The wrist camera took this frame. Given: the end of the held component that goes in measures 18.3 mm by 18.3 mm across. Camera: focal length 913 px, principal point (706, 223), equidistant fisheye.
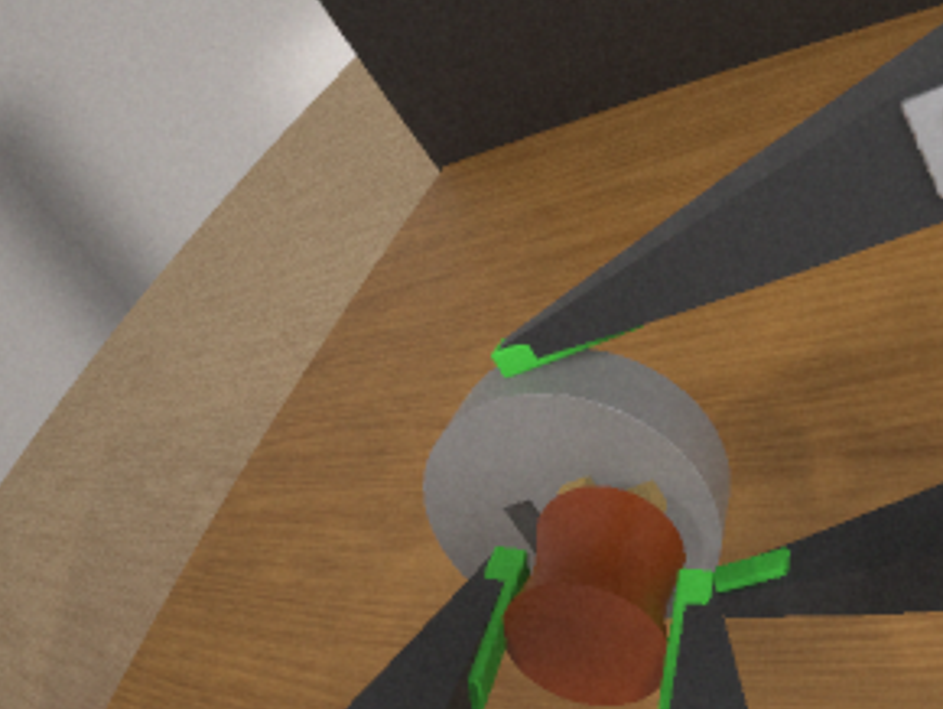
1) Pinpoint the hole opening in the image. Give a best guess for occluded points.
(562, 530)
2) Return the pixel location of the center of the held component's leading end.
(621, 503)
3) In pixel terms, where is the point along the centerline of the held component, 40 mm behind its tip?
(587, 640)
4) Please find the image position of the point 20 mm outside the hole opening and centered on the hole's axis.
(537, 592)
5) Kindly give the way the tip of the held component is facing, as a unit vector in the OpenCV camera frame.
[0.07, -0.33, 0.94]
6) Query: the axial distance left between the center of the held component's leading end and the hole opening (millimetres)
1.2 mm
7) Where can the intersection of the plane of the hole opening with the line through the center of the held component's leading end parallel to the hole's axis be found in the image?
(623, 499)
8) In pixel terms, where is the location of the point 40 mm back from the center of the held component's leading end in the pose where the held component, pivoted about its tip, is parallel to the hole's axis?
(576, 641)
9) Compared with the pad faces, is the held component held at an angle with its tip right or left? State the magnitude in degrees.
0°
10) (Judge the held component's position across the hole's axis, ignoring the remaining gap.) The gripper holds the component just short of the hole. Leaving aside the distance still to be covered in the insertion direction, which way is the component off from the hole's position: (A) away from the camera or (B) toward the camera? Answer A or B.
B
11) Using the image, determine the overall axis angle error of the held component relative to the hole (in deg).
3°
